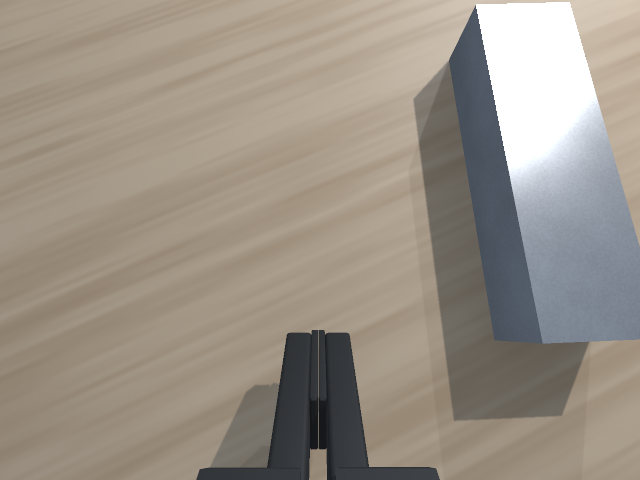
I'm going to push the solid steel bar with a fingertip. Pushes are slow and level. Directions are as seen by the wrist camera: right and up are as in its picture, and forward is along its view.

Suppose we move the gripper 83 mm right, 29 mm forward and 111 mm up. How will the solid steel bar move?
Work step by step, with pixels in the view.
The push goes from [318, 351] to [520, 56].
In the view, it goes mostly up.
The center of mass is at [532, 167].
The push's line passes left of the center of mass.
Pushing up, left of the center of mass, turns it clockwise.
Answer: It slides, and turns clockwise by about 20° (seen from above).
